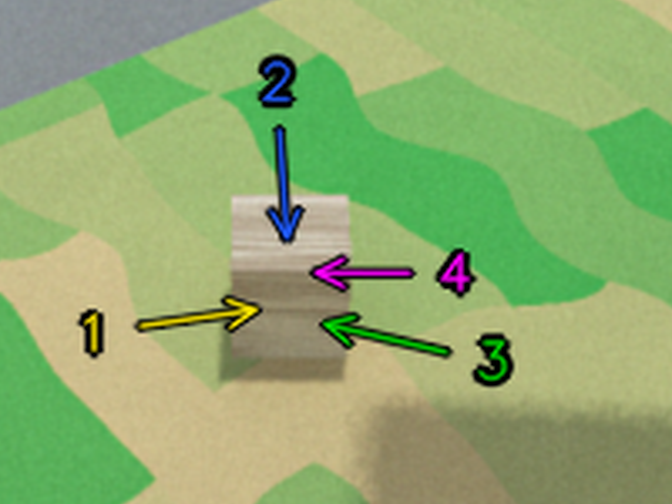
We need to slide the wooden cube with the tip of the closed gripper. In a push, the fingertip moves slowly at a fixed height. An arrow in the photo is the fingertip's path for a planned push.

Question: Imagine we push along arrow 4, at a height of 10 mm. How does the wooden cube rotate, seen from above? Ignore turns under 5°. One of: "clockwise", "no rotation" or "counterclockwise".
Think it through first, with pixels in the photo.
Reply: The push goes from (409, 273) to (316, 273).
In the photo, it goes mostly left.
The center of mass is at (290, 276). Projected to the push's height, it's at (289, 294).
The push's line passes above the center of mass.
Pushing left, above the center of mass, turns it counterclockwise.
Answer: counterclockwise
